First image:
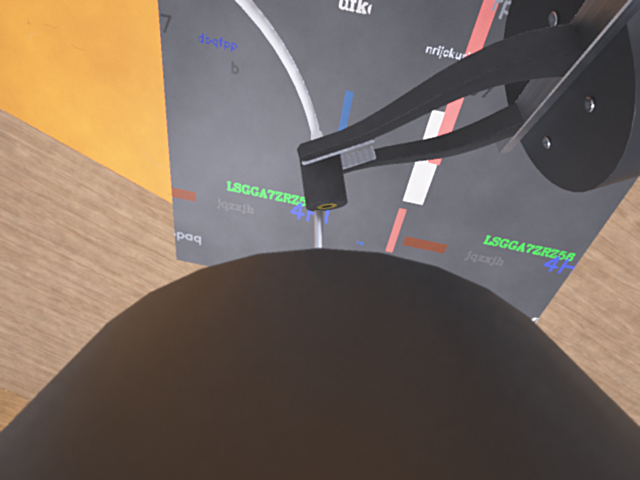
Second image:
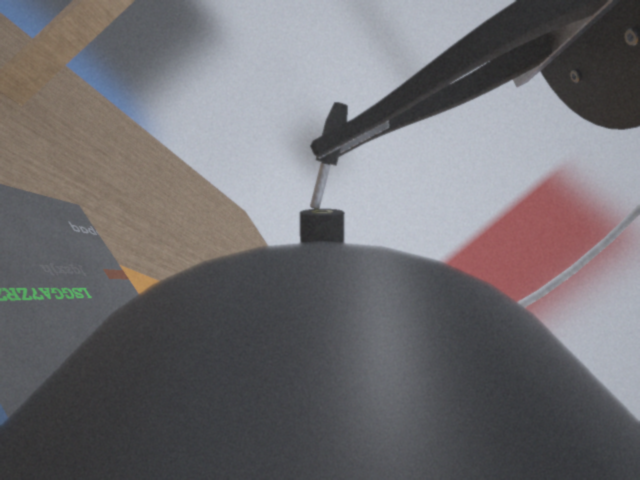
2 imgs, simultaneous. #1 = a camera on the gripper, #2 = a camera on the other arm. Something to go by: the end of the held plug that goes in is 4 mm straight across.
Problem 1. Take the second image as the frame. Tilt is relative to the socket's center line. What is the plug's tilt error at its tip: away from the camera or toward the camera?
The tip is off by 5° toward the camera.

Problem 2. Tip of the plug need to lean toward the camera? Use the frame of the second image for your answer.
No

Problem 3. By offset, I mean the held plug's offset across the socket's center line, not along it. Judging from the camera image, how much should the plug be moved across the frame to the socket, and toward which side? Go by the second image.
3 mm toward the right

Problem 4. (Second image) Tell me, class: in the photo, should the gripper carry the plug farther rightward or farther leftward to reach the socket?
It should carry it farther rightward.

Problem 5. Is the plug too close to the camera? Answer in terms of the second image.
No.

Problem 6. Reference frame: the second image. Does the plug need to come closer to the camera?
Yes.

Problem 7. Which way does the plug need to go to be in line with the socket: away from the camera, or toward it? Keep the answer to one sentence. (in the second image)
It needs to go toward the camera.

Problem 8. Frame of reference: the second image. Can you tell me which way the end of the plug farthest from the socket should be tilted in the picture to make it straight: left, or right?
Left

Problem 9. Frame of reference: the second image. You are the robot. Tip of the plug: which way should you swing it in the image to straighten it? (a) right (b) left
a
